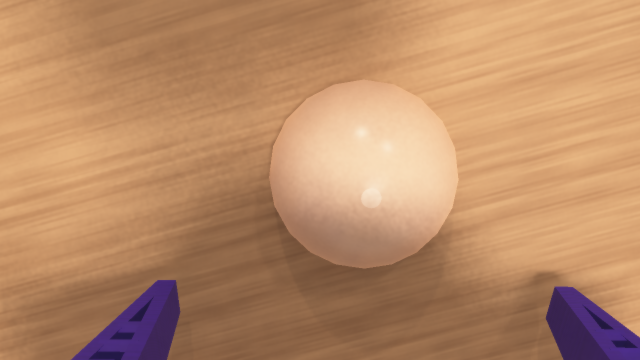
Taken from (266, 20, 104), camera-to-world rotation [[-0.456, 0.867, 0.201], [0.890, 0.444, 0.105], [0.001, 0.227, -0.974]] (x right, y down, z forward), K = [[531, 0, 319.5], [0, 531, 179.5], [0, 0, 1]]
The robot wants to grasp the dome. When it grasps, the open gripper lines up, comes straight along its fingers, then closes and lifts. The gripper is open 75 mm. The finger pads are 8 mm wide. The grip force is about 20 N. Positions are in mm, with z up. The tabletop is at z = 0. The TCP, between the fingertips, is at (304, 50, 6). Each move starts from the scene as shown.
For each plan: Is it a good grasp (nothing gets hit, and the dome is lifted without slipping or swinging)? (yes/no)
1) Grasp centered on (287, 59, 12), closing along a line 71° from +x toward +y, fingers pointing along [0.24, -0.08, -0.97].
no
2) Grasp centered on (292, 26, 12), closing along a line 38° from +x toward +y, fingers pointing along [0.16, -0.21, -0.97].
no
